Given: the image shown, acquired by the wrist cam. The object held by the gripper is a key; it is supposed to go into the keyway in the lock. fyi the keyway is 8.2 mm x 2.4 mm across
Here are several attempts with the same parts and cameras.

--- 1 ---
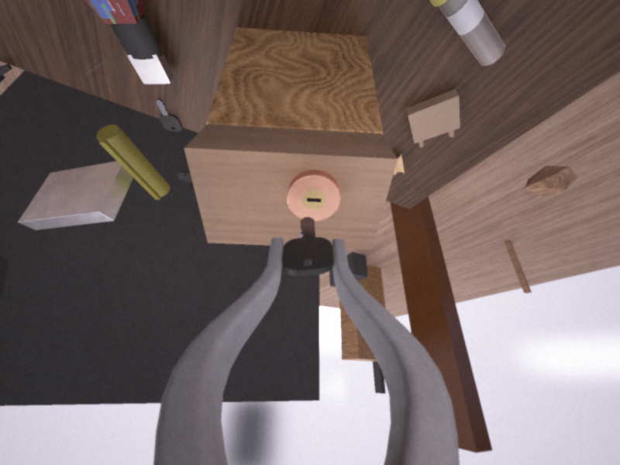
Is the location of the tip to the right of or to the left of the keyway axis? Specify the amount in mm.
left, 4.0 mm
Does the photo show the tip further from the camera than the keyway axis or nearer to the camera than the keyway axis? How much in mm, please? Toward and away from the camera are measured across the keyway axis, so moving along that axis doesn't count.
further, 3.3 mm
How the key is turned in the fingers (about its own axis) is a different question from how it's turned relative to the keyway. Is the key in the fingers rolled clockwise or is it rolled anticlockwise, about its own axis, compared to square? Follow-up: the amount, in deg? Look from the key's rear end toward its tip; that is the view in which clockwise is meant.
anticlockwise, 5°
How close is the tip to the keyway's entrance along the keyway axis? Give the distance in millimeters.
13.1 mm

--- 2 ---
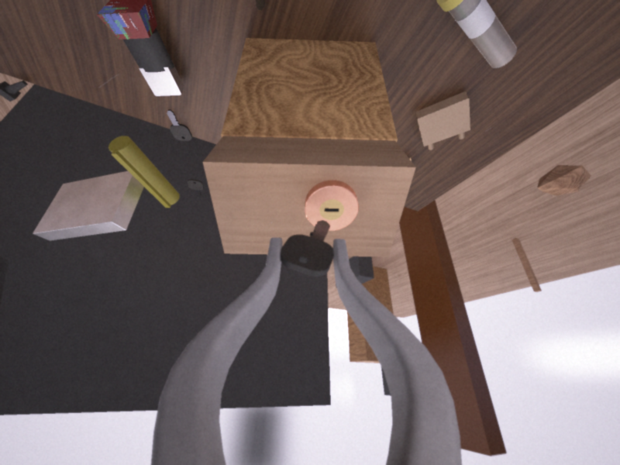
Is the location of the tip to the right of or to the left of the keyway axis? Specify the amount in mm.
left, 4.7 mm
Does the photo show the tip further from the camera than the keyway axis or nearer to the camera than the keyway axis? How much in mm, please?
0.0 mm
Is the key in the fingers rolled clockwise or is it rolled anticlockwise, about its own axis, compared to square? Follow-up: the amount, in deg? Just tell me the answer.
clockwise, 10°
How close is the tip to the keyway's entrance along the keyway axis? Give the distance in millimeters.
10.8 mm

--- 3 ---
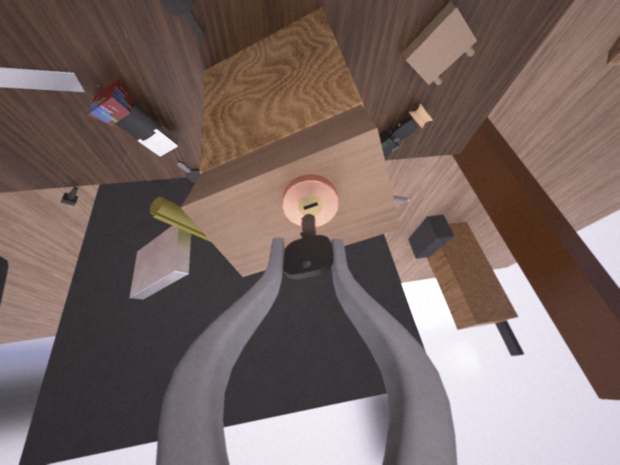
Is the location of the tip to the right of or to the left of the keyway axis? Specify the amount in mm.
left, 1.8 mm
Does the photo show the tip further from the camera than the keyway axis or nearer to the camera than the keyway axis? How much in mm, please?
further, 2.7 mm
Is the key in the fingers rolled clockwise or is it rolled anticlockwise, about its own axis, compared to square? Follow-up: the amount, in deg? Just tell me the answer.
anticlockwise, 18°
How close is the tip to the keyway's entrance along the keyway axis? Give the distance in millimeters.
4.8 mm

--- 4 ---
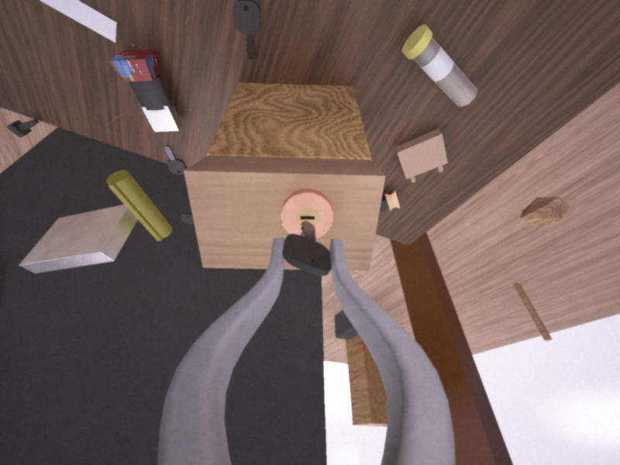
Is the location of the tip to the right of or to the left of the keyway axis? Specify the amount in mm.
0.0 mm
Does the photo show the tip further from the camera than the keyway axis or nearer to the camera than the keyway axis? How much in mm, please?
nearer, 1.7 mm
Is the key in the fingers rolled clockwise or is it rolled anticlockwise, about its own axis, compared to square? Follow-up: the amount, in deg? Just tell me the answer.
clockwise, 23°
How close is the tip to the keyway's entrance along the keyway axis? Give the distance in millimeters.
10.6 mm

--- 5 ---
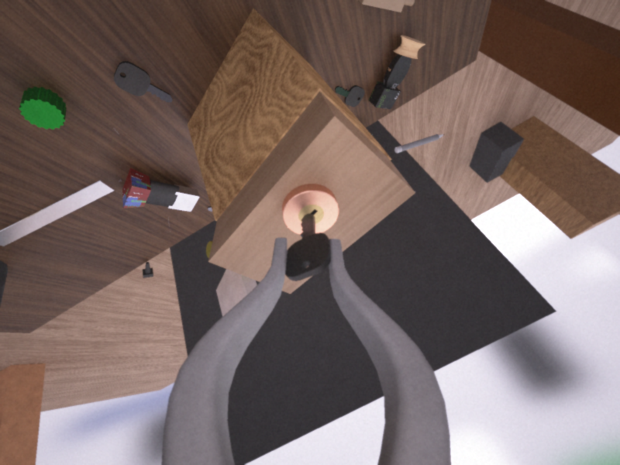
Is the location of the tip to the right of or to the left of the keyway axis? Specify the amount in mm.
left, 2.0 mm
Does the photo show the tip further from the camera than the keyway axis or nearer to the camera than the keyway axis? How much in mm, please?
nearer, 0.8 mm
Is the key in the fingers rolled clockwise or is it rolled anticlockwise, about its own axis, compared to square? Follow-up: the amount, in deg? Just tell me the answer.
anticlockwise, 31°
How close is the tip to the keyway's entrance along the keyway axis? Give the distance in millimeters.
0.9 mm

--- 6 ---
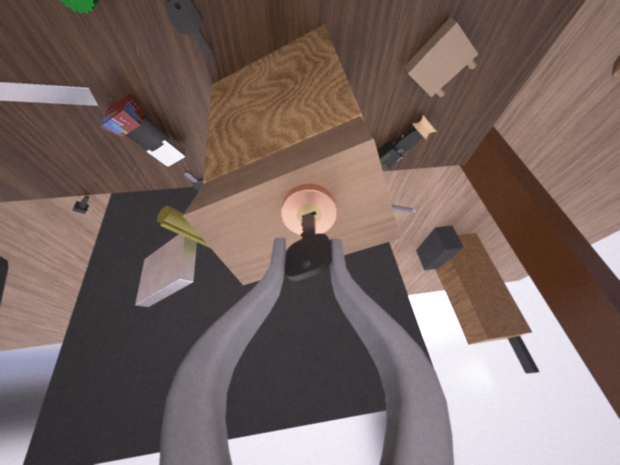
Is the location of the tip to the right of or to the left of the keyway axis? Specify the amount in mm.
left, 0.7 mm
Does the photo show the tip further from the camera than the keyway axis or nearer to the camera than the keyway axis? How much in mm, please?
nearer, 1.6 mm
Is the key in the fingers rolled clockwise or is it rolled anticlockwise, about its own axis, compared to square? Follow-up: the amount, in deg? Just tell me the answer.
anticlockwise, 28°
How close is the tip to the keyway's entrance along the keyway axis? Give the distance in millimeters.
3.0 mm

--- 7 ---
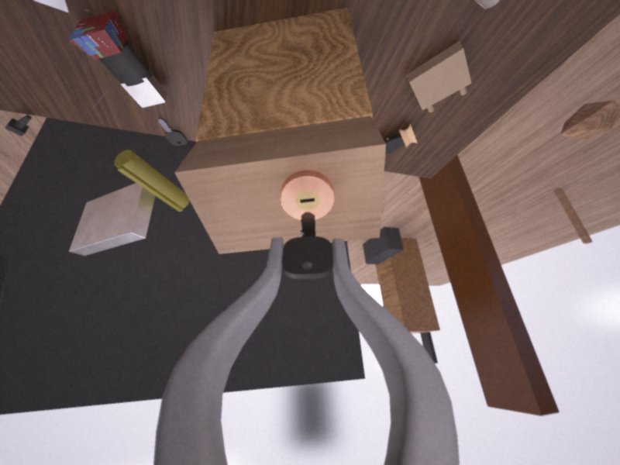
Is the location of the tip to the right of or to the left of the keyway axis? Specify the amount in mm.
left, 0.1 mm
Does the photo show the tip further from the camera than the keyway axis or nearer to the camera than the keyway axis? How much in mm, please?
0.0 mm
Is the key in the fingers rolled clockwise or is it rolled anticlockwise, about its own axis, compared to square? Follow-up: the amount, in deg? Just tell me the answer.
anticlockwise, 4°
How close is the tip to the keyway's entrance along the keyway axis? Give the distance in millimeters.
11.6 mm

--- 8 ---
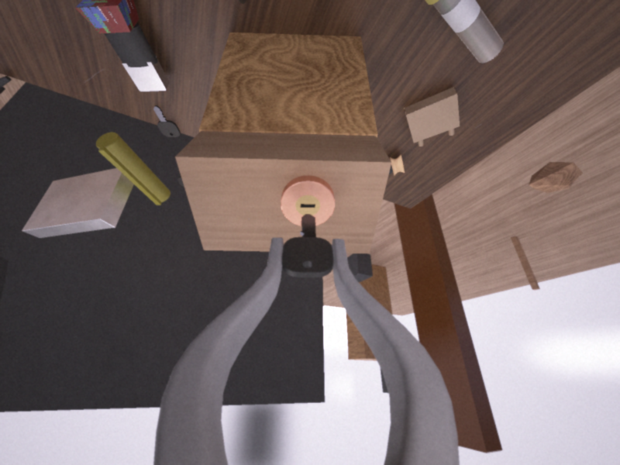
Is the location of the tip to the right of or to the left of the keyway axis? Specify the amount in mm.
0.0 mm
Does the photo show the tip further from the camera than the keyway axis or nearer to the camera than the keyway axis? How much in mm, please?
0.0 mm
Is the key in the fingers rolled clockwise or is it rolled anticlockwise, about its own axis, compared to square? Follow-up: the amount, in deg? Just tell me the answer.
0°
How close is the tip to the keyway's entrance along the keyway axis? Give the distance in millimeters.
9.4 mm
